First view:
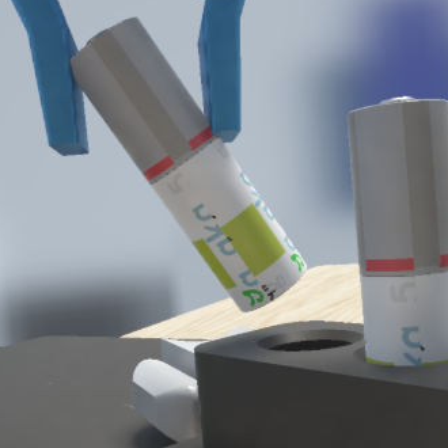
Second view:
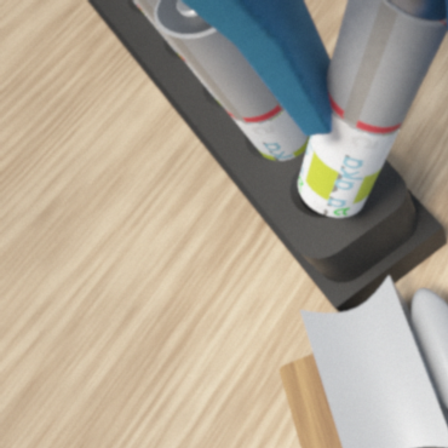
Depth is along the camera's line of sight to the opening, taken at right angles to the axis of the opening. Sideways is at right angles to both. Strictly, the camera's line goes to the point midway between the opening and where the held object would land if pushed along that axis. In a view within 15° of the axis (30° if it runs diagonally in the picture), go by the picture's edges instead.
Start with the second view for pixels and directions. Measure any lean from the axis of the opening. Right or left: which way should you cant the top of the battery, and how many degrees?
Left, 29 degrees
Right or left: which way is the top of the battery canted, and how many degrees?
Right, 29 degrees
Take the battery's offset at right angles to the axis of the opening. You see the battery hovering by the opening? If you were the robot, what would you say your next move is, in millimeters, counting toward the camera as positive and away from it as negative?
-10.5 mm
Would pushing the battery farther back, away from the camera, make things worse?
No
